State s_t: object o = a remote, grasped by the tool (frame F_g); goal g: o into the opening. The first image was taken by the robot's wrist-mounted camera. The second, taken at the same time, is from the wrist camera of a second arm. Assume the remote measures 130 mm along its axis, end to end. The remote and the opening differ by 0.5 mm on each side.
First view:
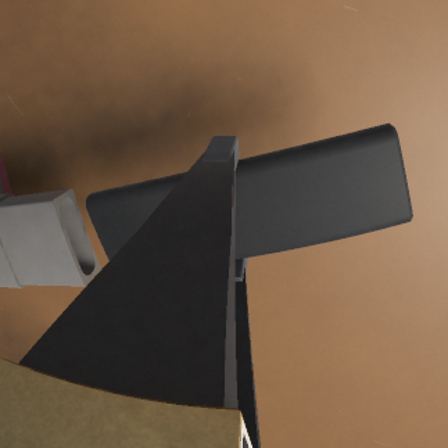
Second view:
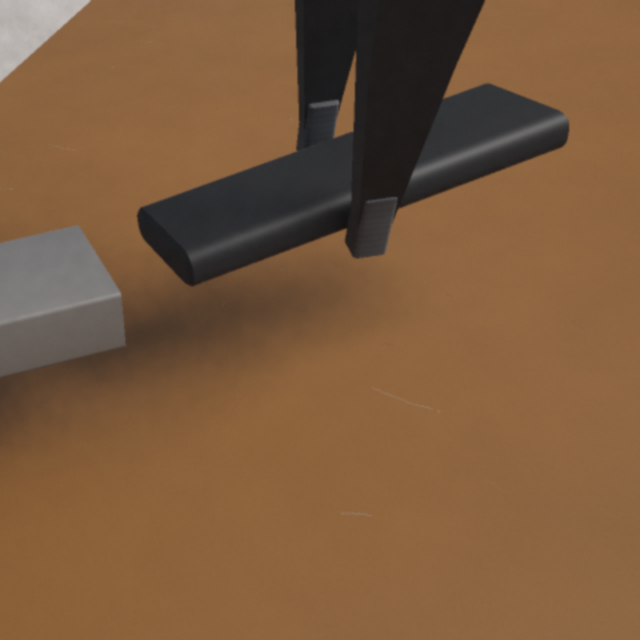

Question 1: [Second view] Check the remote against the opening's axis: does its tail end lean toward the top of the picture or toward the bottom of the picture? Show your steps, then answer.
Tip at (161, 246)
50 mm back along its center line: (306, 193)
If it were straight, that would be at (312, 211)
The difference has a component of 18.6 px toward the top of the picture
At about 3.2 px/mm, that's 18.6 / 3.2 = 5.8 mm
Its tail end leans asin(5.8 / 50) = 7° that way, so its tip points toward the bottom of the picture
So: Up
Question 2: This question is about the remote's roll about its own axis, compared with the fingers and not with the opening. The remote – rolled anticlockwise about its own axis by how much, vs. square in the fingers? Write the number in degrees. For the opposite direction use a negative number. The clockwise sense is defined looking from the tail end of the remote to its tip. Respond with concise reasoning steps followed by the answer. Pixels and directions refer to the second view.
Across its tip, its midline runs from (159, 232) to (163, 260)
Square in the fingers, that would run from (160, 234) to (162, 259)
So it's rolled about 10° clockwise
So: -10
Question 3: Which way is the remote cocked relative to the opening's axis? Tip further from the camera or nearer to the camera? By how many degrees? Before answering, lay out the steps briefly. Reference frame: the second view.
Tip at (161, 246)
50 mm back along its center line: (306, 193)
If it were straight, that would be at (312, 211)
The difference has a component of 1.4 px further from the camera
At about 1.46 px/mm, that's 1.4 / 1.46 = 1.0 mm
Its tail end leans asin(1.0 / 50) = 1° that way, so its tip points nearer to the camera
So: 1 deg nearer
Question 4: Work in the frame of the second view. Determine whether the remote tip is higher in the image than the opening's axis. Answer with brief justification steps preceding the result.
Tip at (161, 246), opening at (100, 282)
Gap along the axis ≈ 20.9 mm
Pushed straight in, it lands at (96, 262)
Its miss has a component of 21.1 px toward the top of the picture
Scale that way ≈ 3.3 px/mm
Offset = 21.1 / 3.3 = 6.4 mm
So: Yes
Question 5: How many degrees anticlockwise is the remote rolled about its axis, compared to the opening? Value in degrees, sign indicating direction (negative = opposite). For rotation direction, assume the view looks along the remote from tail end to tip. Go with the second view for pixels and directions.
+1
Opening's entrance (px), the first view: (77, 237)
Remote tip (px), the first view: (104, 234)
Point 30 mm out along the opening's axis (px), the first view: (128, 233)
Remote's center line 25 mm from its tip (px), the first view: (149, 227)
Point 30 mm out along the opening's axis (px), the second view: (193, 260)
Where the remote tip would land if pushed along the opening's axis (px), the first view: (69, 236)
